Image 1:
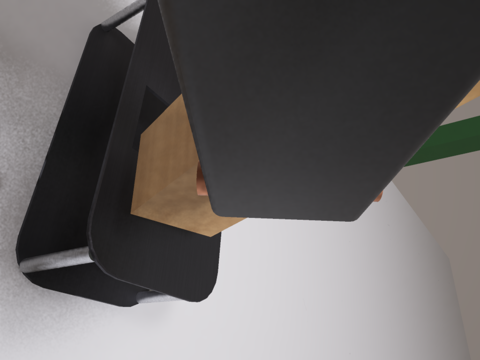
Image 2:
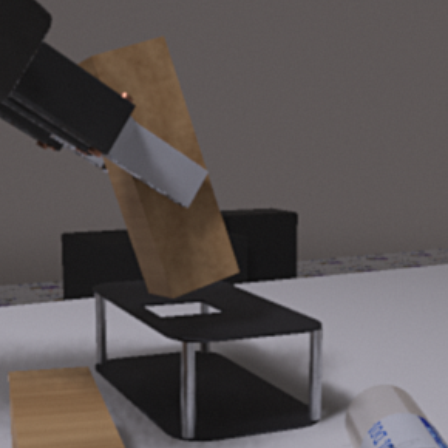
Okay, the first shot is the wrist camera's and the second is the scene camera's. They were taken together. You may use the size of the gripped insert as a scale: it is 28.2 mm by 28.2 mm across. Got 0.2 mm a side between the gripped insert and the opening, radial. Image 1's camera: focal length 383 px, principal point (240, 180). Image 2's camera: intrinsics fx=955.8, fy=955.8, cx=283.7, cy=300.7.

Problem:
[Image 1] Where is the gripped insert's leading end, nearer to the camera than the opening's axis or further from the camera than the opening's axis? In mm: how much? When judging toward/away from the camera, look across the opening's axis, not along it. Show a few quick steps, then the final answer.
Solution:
Image 1: tip at (176, 186), opening at (166, 135)
Image 2: tip at (193, 282), opening at (182, 307)
Let g be the gap along the axis, d the offset away from image 1's camera, and s the offset downward in image 1
s ≈ 18.1 mm
In image 1 it looks -3.1 mm out along the axis: 0.78 g + 0.62 d - 0.05 s = -3.1
In image 2 it looks 9.6 mm out along the axis: 0.98 g + 0.17 d - 0.1 s = 9.6
Solving: g = 15.7 mm, d = -23.3 mm
Answer: Nearer, 23.3 mm
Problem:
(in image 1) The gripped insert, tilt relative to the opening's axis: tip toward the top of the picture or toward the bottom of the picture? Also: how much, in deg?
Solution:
Down, 15 deg
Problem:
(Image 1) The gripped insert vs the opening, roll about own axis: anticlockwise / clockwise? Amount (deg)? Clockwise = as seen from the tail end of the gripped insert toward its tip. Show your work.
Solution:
Across its tip, its midline runs from (136, 171) to (211, 198)
Matched to the opening, that would run from (136, 170) to (211, 199)
So it's rolled about 1° anticlockwise
Answer: Anticlockwise, 1 deg
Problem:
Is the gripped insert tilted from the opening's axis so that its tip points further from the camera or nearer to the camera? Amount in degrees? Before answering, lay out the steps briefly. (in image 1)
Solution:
If it were straight, the gripped insert would be seen about 51° from end-on
It's seen about 42° from end-on
Its tail end leans 51 - 42 = 9° nearer to the camera, so its tip points further from the camera
Answer: Further, 9 deg
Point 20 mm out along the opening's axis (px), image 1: (207, 120)
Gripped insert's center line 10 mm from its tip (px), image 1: (193, 173)
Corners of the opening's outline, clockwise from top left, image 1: (146, 85), (193, 124), (185, 182), (131, 147)
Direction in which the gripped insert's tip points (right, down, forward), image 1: [-0.65, 0.41, 0.64]
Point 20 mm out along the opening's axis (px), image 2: (182, 260)
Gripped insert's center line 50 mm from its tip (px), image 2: (152, 158)
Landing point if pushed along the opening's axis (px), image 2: (193, 322)
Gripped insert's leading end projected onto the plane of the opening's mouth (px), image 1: (141, 195)
